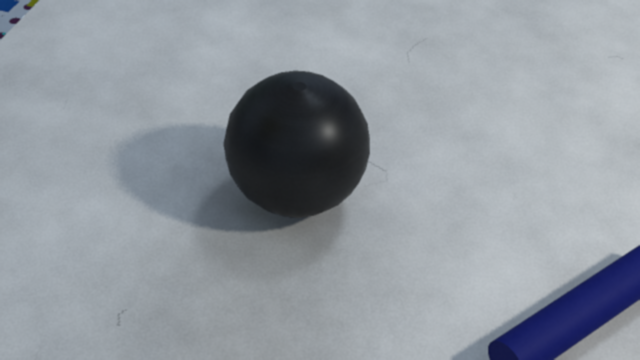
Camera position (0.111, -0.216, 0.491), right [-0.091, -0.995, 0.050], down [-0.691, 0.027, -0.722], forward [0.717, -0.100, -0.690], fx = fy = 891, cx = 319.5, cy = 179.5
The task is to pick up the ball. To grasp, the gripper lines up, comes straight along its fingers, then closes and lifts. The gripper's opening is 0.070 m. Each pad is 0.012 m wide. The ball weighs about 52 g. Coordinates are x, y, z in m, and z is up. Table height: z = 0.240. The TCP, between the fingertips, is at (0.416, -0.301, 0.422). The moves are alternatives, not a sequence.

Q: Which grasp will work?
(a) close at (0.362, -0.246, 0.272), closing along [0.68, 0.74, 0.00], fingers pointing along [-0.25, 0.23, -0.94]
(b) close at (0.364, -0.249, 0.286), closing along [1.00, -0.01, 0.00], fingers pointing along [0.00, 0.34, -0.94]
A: (a)
